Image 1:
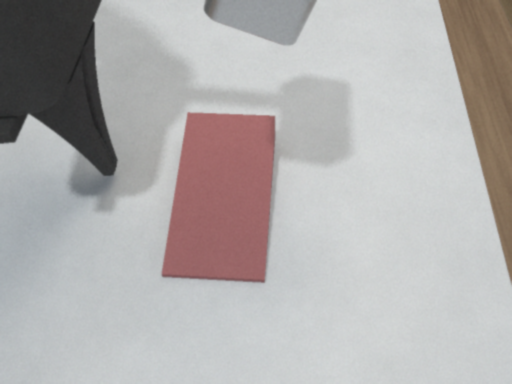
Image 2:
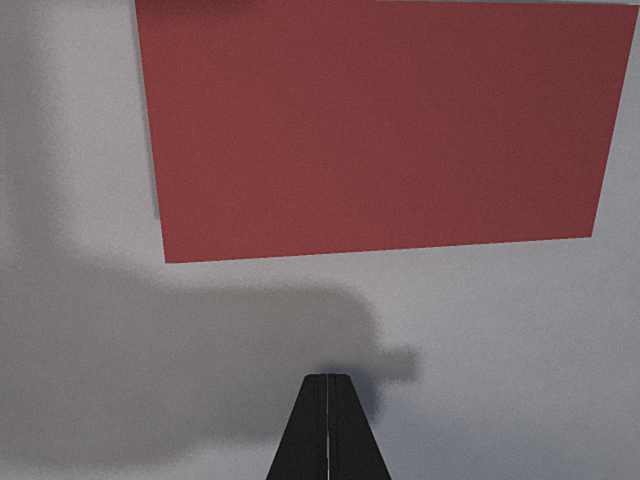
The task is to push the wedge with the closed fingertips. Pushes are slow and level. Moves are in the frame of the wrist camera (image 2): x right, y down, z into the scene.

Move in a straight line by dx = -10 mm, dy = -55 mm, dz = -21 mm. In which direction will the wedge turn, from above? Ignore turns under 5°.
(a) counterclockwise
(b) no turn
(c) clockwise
c
